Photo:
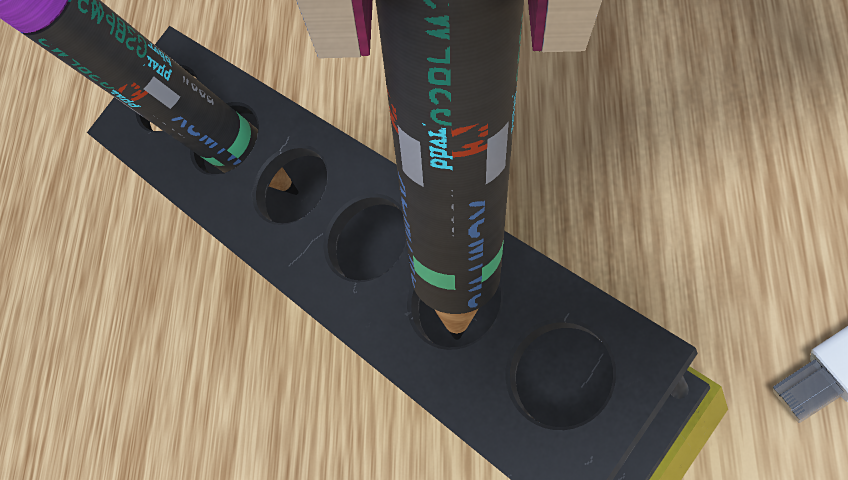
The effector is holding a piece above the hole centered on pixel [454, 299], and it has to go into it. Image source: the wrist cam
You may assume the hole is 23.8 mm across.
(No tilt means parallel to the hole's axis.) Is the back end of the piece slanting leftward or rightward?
It slants rightward.

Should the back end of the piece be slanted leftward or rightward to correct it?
It should be slanted leftward.

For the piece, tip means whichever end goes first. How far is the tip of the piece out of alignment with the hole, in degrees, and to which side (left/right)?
20 degrees, left

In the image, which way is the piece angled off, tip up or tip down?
Tip down

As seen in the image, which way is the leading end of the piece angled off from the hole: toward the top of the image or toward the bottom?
bottom

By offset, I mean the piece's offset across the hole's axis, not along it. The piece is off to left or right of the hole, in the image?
Right

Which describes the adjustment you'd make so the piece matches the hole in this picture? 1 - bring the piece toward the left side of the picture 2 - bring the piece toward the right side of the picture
1

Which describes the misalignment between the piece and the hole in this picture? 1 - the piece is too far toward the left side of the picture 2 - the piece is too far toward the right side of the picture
2

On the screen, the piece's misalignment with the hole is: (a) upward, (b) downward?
(b) downward

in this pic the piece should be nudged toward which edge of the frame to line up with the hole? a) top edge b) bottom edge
a

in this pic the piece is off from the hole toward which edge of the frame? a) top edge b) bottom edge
b
